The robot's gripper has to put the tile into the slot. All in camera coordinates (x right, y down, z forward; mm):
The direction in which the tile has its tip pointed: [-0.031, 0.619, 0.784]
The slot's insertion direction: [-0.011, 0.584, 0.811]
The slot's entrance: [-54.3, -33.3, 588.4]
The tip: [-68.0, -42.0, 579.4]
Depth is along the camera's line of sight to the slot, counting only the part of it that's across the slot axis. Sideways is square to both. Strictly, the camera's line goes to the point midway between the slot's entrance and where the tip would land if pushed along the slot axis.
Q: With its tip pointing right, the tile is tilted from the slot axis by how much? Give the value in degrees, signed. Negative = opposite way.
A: -2

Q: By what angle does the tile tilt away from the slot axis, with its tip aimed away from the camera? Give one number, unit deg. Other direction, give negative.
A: -2

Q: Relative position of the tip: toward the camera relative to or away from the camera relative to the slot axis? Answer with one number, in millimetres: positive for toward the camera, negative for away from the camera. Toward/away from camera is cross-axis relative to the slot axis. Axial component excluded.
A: -4

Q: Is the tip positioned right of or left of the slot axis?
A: Left
